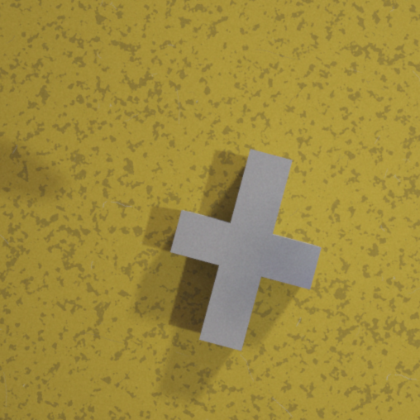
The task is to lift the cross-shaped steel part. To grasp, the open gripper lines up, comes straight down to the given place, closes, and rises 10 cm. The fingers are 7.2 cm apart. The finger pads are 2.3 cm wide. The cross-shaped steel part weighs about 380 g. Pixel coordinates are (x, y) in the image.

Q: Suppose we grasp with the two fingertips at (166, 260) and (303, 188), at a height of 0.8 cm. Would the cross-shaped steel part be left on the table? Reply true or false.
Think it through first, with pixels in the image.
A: Way in: clear.
The fingers overlap it by 1.2 cm from their tips.
Width at the pads: 6.1 cm
Once gripped, the pads press on it about 15° from head-on.
Weight: about 380 g
Center of mass: (246, 248), 1.2 cm horizontally from the middle of where it's gripped
The pads can hold that.
Answer: false
